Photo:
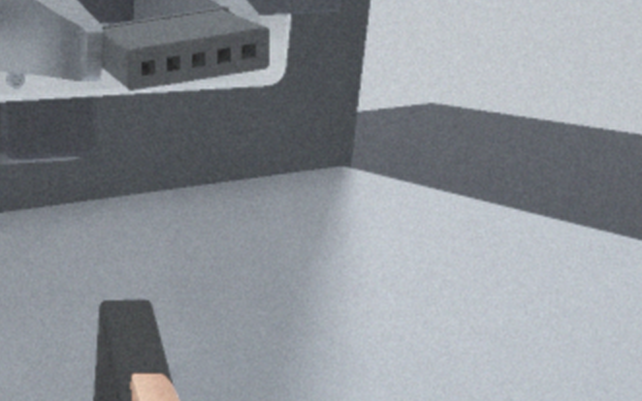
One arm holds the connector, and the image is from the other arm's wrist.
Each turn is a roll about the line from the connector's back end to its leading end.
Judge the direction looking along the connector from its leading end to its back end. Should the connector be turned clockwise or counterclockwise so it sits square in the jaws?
Clockwise
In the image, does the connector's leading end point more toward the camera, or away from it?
Toward
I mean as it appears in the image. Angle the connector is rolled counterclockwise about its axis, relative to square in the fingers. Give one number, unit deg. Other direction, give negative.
6
